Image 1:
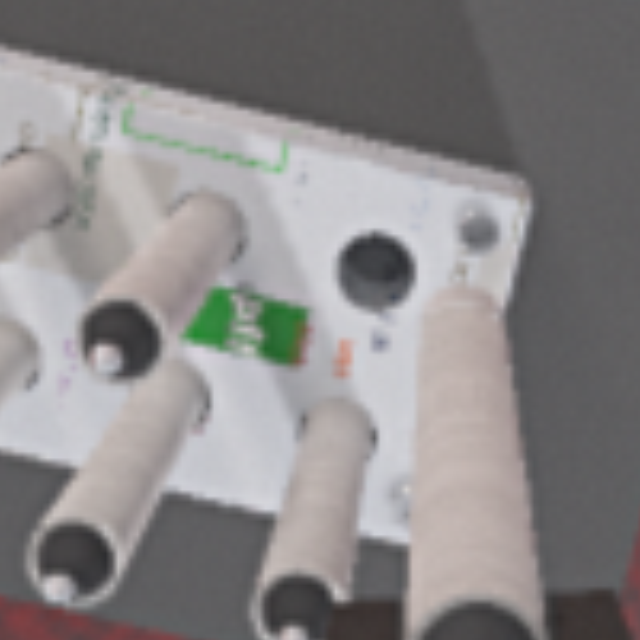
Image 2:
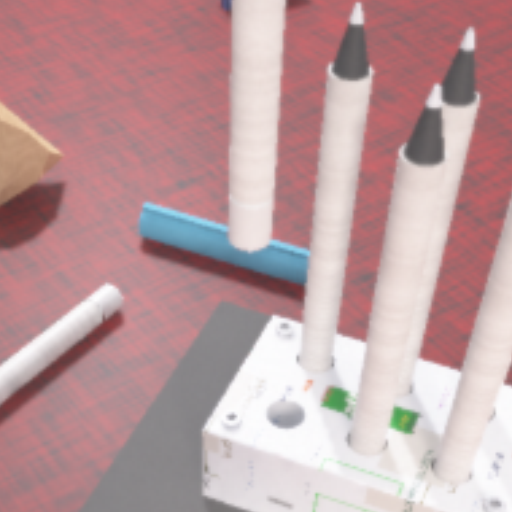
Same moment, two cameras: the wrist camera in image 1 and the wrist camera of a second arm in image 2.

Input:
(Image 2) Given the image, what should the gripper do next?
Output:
Tilt the grasped pen's back end 2° to the near side, pivoting on its leading end. Shift the grasped pen 11 mm right and 1 mm to the far side. Then slide it straight in.
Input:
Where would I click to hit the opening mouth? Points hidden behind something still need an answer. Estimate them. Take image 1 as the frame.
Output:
(375, 272)
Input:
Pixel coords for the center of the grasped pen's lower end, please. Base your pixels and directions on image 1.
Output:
(461, 323)
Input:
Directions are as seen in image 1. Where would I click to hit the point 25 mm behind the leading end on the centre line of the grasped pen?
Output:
(464, 377)
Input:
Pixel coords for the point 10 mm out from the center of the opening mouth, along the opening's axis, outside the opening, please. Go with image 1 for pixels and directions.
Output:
(373, 284)
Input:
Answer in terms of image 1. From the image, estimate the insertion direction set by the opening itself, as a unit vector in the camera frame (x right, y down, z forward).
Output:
[-0.03, -0.28, 0.96]
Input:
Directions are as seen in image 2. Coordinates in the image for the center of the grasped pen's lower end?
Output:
(249, 241)
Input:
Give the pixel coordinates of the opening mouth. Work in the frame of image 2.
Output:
(285, 414)
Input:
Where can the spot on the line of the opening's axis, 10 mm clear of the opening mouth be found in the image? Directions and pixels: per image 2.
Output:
(288, 386)
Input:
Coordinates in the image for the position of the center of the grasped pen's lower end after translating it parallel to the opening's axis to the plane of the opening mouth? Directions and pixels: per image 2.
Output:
(242, 415)
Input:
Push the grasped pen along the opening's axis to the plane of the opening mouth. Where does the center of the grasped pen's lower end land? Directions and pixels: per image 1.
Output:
(459, 253)
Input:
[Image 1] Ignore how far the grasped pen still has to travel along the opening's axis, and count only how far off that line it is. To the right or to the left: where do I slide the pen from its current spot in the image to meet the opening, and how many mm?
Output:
To the left, 11 mm
